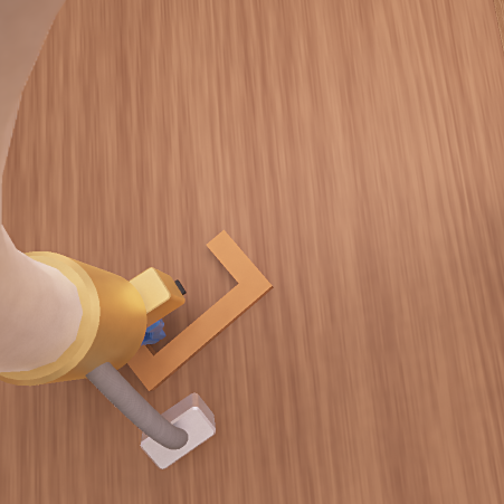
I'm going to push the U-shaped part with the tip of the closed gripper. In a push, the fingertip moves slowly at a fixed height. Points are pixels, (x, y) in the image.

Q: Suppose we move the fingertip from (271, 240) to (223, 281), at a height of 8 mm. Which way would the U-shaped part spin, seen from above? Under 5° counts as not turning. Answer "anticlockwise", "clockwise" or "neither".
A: neither
